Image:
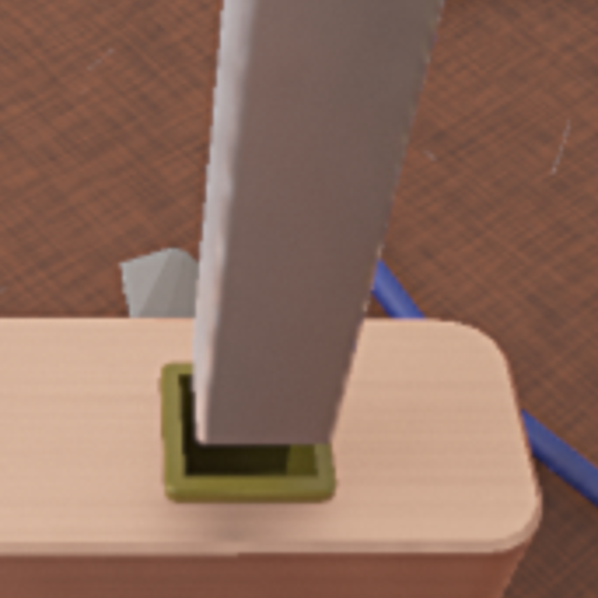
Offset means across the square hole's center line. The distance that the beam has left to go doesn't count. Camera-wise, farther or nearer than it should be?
Nearer

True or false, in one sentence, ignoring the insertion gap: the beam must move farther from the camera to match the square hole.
True, it must move farther from the camera.

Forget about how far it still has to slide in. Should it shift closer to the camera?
No

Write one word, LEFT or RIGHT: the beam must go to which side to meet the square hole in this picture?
LEFT

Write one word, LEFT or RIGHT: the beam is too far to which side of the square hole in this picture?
RIGHT
